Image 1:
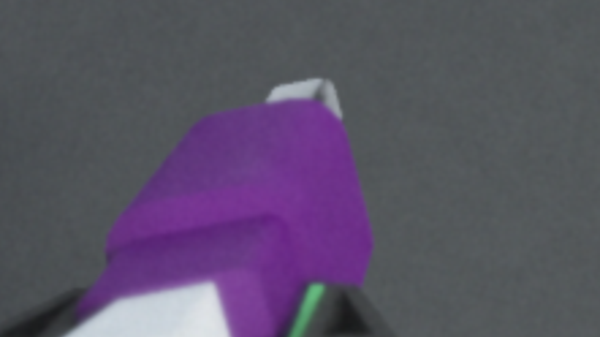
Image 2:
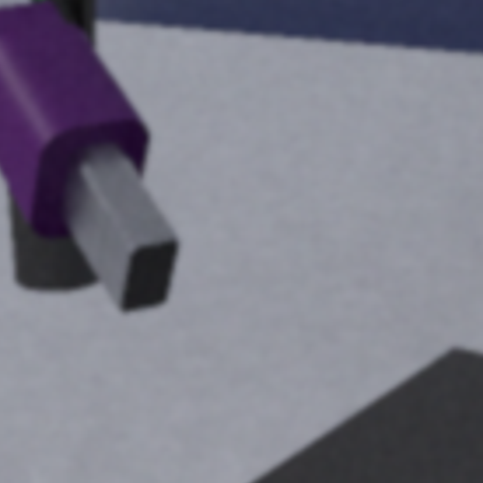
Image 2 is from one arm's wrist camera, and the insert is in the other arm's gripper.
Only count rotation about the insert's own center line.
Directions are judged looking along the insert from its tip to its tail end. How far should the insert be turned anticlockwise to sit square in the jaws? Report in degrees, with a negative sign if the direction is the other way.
11
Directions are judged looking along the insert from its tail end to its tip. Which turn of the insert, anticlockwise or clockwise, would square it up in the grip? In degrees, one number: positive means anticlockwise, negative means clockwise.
-11
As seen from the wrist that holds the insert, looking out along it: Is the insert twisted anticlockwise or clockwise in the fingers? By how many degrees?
anticlockwise, 11°
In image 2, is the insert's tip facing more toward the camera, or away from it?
toward
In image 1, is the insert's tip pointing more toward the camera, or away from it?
away
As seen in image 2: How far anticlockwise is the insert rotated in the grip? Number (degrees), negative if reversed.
-11
